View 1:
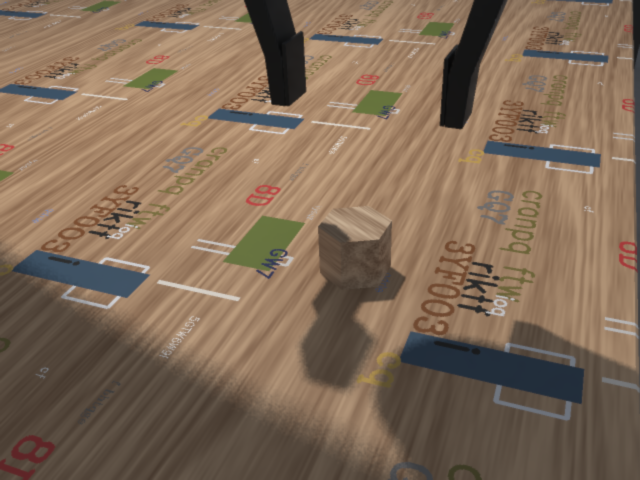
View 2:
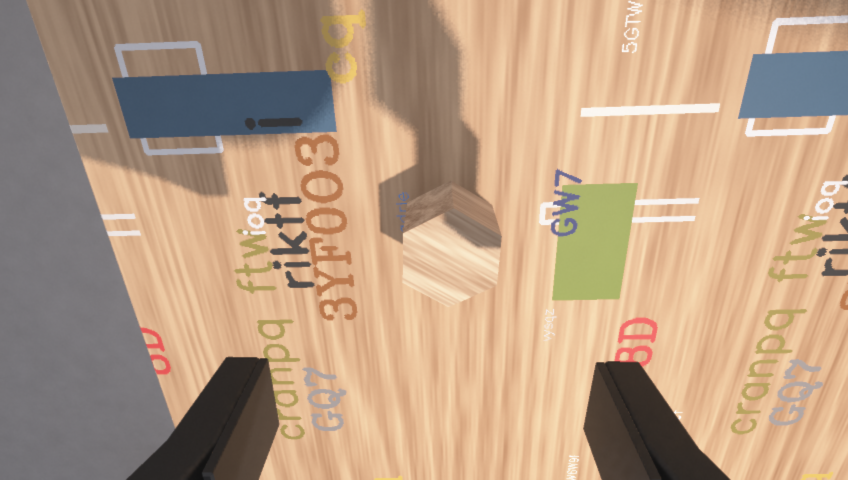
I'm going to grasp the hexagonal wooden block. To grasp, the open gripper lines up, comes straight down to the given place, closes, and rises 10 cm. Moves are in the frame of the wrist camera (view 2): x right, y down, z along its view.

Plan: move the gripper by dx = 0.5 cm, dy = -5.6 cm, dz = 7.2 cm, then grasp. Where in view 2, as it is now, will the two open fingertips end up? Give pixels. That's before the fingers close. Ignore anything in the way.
(338, 207) and (541, 208)

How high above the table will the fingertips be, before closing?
2.2 cm

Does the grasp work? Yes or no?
Yes

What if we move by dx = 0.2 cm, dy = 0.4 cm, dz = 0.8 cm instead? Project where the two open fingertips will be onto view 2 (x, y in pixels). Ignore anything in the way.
(288, 398) and (585, 402)

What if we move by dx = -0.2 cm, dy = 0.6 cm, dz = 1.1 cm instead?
(279, 399) and (567, 403)

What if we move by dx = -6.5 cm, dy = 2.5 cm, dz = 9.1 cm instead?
(196, 384) and (381, 386)

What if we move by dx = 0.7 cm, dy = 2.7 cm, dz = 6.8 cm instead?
(342, 404) and (550, 407)
